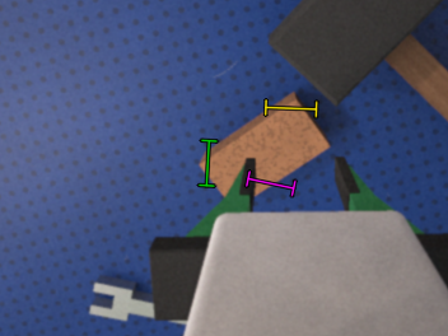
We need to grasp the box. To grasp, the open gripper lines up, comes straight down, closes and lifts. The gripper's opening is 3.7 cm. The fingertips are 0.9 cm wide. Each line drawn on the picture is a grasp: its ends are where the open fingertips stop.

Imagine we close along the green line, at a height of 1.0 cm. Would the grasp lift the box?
No
